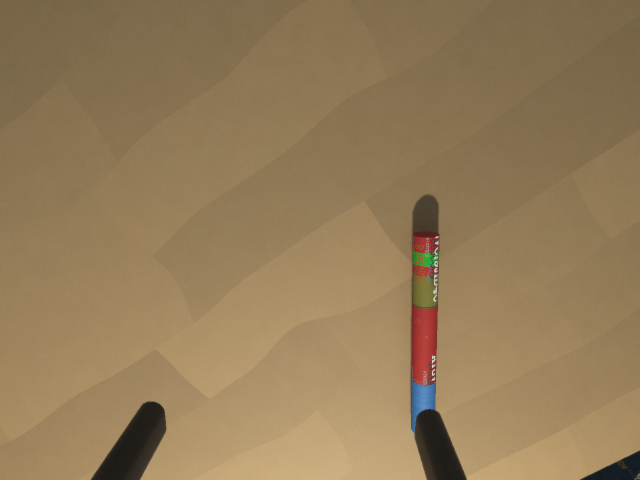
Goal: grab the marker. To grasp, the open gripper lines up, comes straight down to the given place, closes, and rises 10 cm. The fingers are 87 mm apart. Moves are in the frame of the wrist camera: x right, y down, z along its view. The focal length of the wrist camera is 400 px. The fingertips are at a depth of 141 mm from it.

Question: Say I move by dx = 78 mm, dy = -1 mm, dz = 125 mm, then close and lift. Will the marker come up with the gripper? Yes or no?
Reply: Yes

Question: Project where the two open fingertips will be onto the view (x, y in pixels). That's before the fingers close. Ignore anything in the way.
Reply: (355, 333) and (486, 336)
